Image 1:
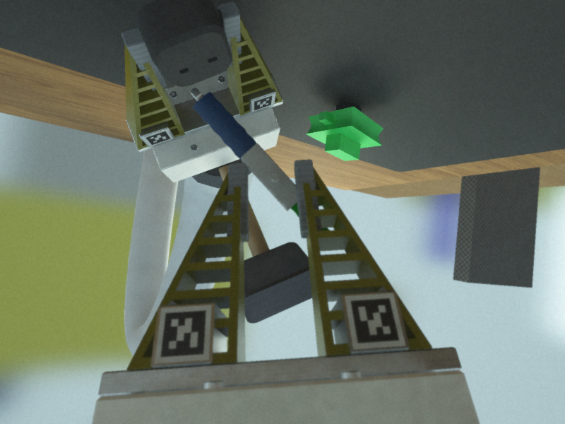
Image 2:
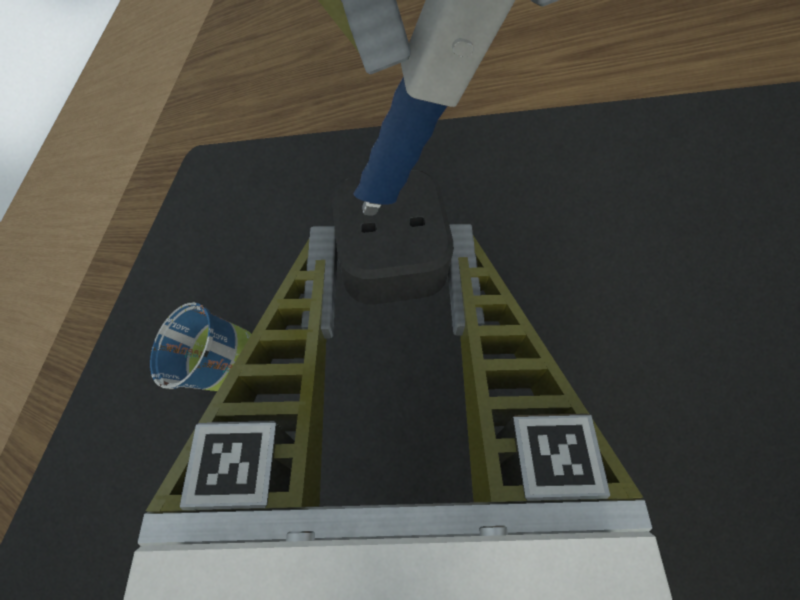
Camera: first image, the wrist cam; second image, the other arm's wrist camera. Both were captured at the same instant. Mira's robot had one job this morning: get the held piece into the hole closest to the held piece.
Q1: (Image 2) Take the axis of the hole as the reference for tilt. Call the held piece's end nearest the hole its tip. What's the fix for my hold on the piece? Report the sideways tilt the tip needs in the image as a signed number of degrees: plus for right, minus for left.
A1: 20°
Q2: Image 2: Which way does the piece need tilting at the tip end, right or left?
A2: Right
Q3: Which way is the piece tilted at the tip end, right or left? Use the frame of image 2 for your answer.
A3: Left
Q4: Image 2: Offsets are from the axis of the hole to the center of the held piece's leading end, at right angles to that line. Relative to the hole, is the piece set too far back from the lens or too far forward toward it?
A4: Too far forward toward the lens, 2 mm.
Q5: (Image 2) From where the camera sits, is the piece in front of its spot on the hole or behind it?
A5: in front
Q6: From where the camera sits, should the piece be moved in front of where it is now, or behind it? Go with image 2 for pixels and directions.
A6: behind
